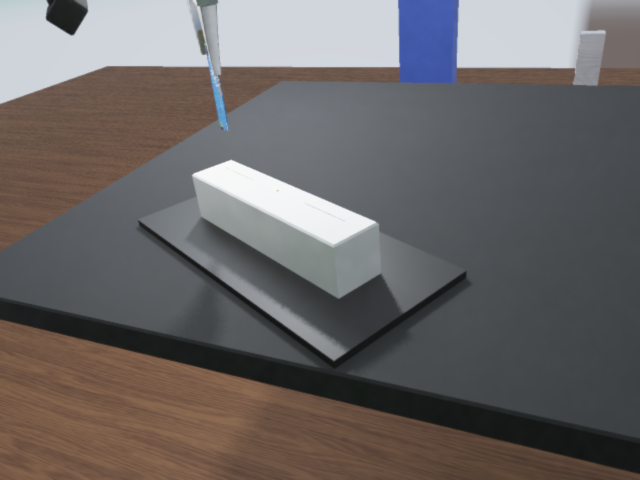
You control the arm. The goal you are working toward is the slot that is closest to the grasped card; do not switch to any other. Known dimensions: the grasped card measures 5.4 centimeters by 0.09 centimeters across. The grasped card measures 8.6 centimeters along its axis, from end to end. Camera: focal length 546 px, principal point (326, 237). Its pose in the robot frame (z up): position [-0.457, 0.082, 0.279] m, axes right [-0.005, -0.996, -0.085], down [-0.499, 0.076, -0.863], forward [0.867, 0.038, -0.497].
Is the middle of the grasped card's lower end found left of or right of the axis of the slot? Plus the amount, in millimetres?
Left, 6.0 mm
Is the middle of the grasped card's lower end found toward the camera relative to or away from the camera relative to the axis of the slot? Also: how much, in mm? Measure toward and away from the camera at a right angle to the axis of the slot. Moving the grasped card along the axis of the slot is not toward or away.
Can't tell exactly from this view: somewhere between 6.0 mm toward and 6.0 mm away. I'd look again from closer, or from another side.
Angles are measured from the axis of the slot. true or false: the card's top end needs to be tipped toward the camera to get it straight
true
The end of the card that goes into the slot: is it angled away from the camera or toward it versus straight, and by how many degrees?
Toward the camera, 14.9°
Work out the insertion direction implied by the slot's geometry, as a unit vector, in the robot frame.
[0.00, 0.00, -1.00]
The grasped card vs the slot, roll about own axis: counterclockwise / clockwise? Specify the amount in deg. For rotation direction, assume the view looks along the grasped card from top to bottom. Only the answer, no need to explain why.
Clockwise, 21.0°
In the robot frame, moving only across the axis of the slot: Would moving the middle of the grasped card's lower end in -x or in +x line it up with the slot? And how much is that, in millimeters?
Unclear from this view: somewhere between 4.0 mm -x and 7.0 mm +x. A closer look or another angle would help.
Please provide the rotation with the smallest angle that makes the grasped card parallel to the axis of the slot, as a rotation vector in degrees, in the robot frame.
[3, -15, 0]
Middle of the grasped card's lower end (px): (224, 129)
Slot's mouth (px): (238, 173)
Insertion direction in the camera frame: [0.09, 0.86, 0.50]
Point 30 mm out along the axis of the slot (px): (233, 146)
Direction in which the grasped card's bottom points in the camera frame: [0.14, 0.95, 0.26]
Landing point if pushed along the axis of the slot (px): (233, 175)
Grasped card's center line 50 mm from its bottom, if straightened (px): (215, 79)
